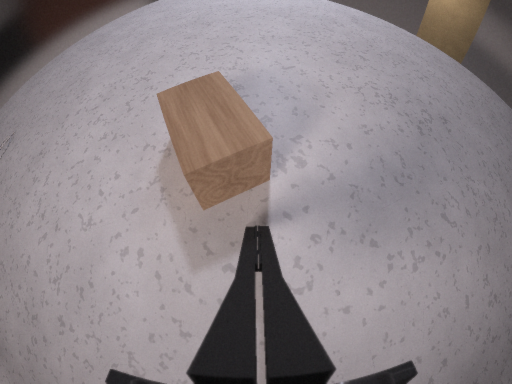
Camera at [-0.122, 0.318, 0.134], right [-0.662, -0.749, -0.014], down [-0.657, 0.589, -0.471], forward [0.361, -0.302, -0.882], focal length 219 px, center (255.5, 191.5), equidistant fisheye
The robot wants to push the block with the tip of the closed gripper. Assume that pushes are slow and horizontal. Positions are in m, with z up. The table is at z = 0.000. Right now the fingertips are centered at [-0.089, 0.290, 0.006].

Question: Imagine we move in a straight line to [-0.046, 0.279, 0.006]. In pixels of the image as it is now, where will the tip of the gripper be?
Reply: [228, 175]

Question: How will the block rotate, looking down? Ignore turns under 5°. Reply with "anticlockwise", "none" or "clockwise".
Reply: none

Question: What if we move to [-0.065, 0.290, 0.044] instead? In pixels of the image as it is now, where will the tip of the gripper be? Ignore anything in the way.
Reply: [224, 169]

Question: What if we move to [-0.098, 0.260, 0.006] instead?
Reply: [300, 209]
